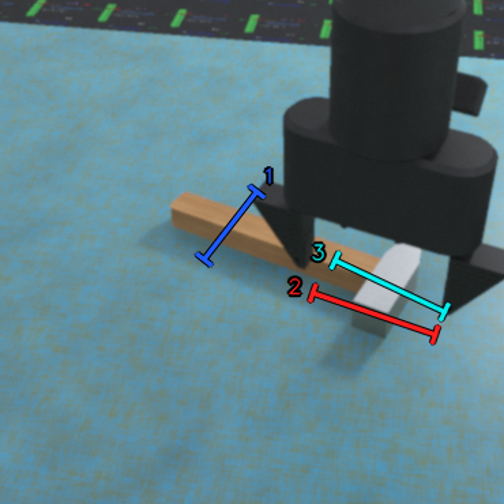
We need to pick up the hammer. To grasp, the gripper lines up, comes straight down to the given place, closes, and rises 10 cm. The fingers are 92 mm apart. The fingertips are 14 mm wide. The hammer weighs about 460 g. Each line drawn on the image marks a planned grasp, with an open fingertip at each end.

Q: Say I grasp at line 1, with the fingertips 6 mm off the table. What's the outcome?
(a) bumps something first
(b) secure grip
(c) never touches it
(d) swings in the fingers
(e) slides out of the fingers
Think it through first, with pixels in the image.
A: Open fingertips: (204, 259) and (256, 191)
Way in: clear.
The fingers overlap it by 14 mm from their tips.
Width at the pads: 24 mm
Once gripped, the pads press on it about 5° from head-on.
Weight: about 460 g
Center of mass: (379, 279), 132 mm horizontally from the middle of where it's gripped
That's more twist than the pads can resist.
Answer: d
